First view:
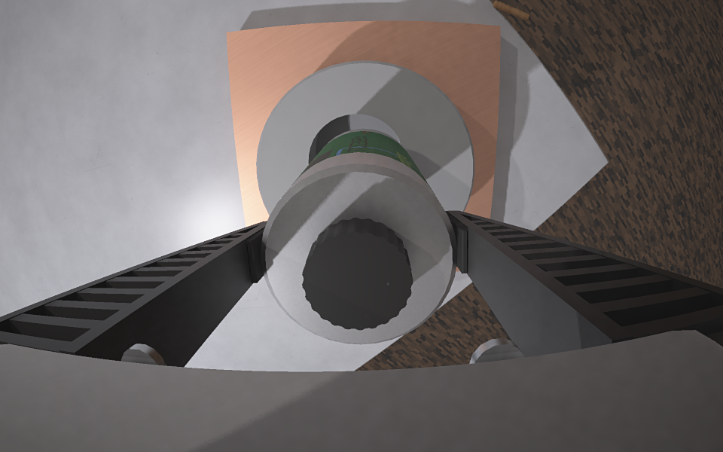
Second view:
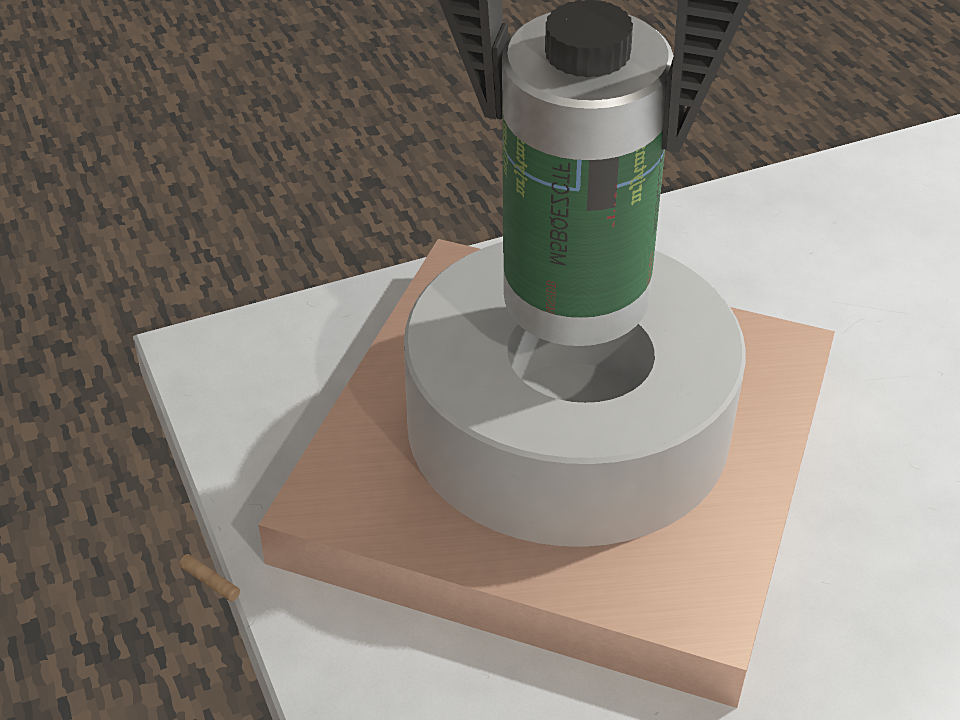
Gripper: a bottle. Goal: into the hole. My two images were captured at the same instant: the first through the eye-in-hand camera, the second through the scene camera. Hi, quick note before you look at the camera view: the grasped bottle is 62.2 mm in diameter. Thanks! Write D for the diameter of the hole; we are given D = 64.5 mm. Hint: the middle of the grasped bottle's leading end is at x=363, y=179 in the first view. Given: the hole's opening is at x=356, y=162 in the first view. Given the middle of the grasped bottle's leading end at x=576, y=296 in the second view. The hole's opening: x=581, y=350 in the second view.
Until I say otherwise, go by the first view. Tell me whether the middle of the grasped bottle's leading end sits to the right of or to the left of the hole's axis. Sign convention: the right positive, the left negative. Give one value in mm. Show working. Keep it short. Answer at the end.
Leading end at x=363, y=179, hole at x=356, y=162
Gap along the axis ≈ 25.8 mm
Pushed straight in, it lands at x=364, y=168
Its miss has a component of 7.7 px to the right
Scale that way ≈ 1.5 px/mm
Offset = 7.7 / 1.5 = 5.1 mm
So: 5.1

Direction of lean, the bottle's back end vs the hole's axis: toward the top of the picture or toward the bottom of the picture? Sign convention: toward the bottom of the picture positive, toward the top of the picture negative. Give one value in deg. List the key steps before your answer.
Leading end at x=363, y=179
50 mm back along its center line: x=362, y=201
If it were straight, that would be at x=362, y=208
The difference has a component of 6.9 px toward the top of the picture
At about 1.94 px/mm, that's 6.9 / 1.94 = 3.6 mm
Its back end leans asin(3.6 / 50) = 4° that way, so its leading end points toward the bottom of the picture
So: -4

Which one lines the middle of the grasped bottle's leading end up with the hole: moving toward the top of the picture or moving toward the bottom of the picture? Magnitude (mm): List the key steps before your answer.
Leading end at x=363, y=179, hole at x=356, y=162
Gap along the axis ≈ 25.8 mm
Pushed straight in, it lands at x=364, y=168
Its miss has a component of 6.6 px toward the bottom of the picture
Scale that way ≈ 1.45 px/mm
Offset = 6.6 / 1.45 = 4.6 mm
So: up, 4.6 mm
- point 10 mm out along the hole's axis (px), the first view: x=356, y=165
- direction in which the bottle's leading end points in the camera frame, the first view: [0.02, -0.34, 0.94]
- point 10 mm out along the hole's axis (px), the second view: x=582, y=333
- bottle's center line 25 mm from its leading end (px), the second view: x=578, y=253
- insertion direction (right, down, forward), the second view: [-0.01, 0.73, 0.68]
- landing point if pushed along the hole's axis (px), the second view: x=573, y=341

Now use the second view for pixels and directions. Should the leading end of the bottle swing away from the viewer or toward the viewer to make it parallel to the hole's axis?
toward

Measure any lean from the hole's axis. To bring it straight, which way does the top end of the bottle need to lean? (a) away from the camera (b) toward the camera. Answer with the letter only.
a

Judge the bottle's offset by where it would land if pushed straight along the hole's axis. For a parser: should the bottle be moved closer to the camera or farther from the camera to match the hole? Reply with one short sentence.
It should be moved closer to the camera.

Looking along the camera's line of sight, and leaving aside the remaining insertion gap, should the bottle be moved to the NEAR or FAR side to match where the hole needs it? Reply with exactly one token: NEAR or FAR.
NEAR
